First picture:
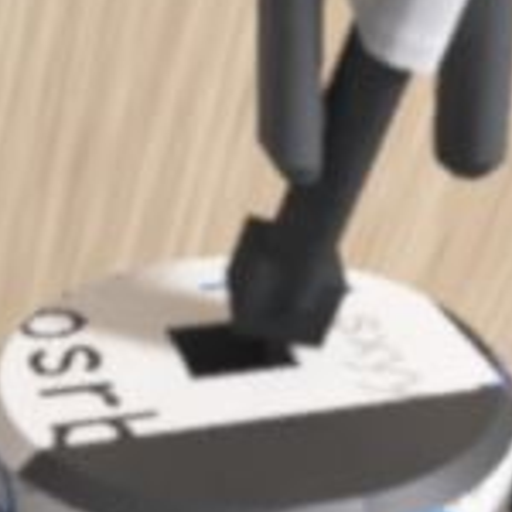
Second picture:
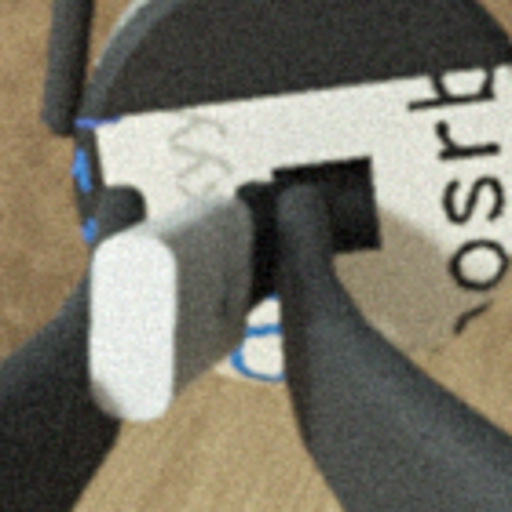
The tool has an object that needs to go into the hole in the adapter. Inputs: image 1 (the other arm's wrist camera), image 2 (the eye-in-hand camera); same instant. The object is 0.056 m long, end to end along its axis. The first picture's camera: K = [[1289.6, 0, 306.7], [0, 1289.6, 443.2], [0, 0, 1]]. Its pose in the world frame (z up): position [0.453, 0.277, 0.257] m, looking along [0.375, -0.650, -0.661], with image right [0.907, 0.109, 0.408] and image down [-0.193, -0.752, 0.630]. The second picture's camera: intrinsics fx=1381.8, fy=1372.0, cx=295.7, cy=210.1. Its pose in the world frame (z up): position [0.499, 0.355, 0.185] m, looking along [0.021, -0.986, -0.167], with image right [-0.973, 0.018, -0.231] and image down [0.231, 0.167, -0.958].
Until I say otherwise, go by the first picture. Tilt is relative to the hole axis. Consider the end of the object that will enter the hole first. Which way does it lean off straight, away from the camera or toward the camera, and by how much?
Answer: Away from the camera, 7°

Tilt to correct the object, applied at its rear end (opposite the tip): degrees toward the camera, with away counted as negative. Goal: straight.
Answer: -7°

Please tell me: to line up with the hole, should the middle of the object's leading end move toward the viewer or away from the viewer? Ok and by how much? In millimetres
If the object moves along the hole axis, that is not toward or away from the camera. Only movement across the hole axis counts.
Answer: 1.4 mm toward

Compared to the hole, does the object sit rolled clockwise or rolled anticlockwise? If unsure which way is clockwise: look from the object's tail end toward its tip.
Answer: clockwise

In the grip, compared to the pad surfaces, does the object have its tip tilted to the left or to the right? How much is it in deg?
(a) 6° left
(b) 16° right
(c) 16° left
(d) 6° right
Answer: c

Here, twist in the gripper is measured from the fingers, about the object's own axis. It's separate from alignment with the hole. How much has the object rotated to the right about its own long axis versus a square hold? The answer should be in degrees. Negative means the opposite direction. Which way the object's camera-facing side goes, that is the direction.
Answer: -1

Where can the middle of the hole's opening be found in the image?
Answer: [231, 347]

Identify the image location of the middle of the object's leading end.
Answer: [270, 315]

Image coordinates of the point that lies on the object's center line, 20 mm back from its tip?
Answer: [338, 151]

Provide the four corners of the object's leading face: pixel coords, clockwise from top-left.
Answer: [224, 280], [305, 297], [318, 350], [233, 333]

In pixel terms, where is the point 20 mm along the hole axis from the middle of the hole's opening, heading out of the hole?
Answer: [234, 165]

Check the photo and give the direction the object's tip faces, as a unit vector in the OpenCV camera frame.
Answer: [-0.34, 0.72, 0.60]

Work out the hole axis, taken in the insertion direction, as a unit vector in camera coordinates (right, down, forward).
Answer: [-0.05, 0.84, 0.54]

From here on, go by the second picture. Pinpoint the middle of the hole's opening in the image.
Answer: [327, 208]

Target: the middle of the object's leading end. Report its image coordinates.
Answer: [292, 223]

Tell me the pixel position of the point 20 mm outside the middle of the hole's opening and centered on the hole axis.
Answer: [341, 268]

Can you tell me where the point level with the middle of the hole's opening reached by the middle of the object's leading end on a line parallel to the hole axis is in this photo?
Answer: [291, 214]

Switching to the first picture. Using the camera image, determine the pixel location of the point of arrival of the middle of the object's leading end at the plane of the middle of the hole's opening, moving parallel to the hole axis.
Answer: [269, 341]

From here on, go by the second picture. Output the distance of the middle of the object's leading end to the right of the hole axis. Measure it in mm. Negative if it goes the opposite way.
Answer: -4.3

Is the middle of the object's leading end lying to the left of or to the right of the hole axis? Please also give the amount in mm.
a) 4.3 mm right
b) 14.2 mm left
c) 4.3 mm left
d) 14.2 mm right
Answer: c
